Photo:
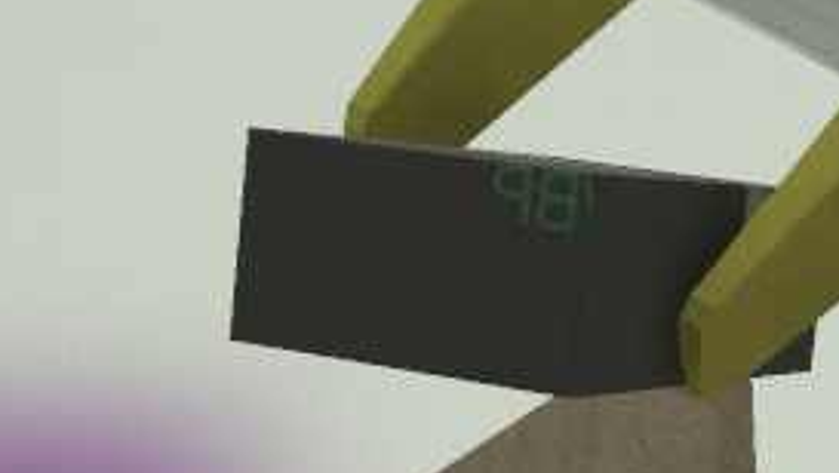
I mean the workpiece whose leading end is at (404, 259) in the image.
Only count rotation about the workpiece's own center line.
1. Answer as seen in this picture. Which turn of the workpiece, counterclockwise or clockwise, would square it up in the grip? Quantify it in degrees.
19° clockwise
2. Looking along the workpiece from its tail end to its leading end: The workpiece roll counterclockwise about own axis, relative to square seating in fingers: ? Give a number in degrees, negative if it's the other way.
-19
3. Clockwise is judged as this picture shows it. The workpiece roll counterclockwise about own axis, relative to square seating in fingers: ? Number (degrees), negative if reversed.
19
